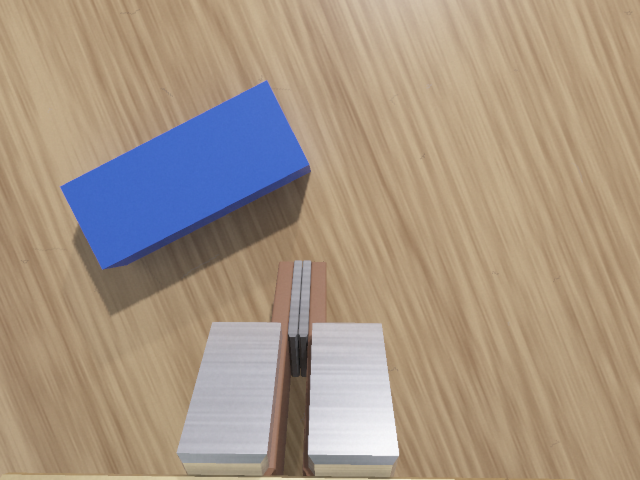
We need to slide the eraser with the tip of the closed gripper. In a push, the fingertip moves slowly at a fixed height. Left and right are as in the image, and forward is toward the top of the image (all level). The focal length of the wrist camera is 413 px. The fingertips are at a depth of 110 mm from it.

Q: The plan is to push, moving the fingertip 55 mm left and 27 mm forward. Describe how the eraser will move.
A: It slides, and turns clockwise by about 40° (seen from above).
